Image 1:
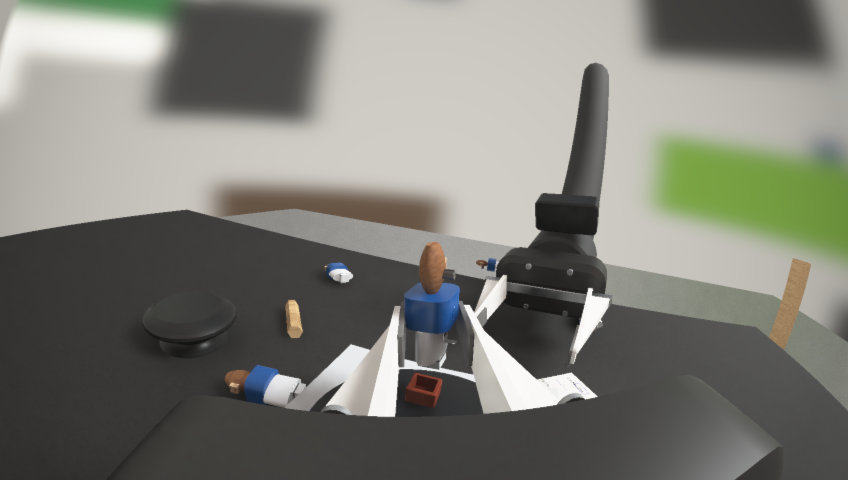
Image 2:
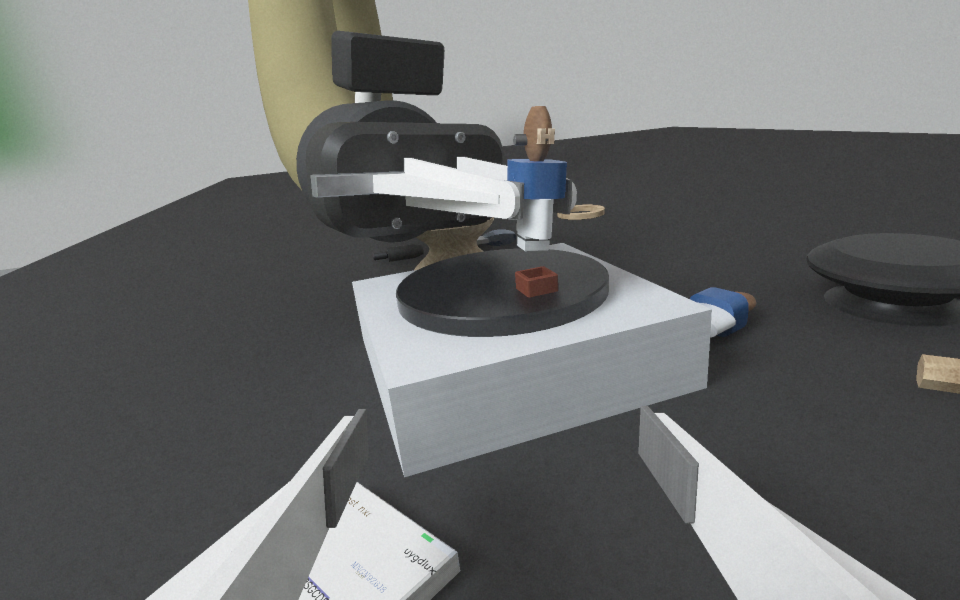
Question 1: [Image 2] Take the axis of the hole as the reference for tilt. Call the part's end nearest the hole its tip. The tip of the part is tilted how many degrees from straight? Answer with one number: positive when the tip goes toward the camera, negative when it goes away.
+3°

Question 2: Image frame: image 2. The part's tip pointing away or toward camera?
toward

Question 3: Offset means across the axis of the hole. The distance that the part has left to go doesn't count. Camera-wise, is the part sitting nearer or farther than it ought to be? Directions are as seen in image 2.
nearer

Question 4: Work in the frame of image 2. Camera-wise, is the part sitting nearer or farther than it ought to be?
nearer

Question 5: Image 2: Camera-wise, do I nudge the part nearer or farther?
farther

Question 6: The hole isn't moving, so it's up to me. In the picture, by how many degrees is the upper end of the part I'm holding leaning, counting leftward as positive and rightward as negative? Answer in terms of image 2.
-6°
